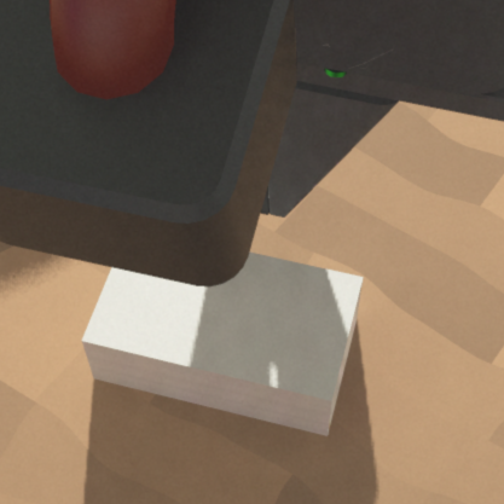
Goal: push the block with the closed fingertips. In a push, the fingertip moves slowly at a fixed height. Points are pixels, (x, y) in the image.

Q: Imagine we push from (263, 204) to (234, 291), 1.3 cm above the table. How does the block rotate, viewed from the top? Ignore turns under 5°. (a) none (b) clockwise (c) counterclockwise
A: a
